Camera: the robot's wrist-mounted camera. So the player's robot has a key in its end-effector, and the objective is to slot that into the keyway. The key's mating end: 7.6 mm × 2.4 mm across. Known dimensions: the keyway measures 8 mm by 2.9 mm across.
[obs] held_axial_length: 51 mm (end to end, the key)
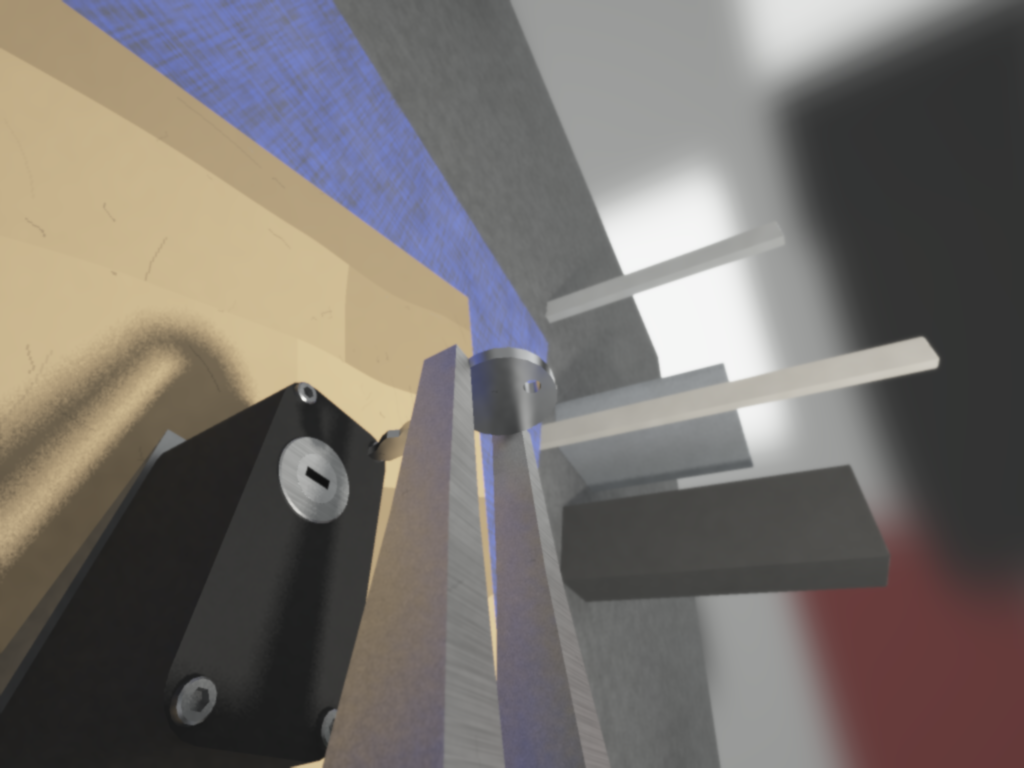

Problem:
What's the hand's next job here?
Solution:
It's lined up and straight, so guide it straight in.
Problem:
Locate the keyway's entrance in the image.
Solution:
(317, 478)
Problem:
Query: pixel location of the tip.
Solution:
(371, 453)
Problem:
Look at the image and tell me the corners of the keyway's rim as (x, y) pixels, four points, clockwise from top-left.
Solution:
(307, 465), (330, 481), (327, 490), (304, 475)
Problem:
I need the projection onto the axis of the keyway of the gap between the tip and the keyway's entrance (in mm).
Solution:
17.7 mm
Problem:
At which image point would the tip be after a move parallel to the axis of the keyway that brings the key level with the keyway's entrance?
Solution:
(317, 477)
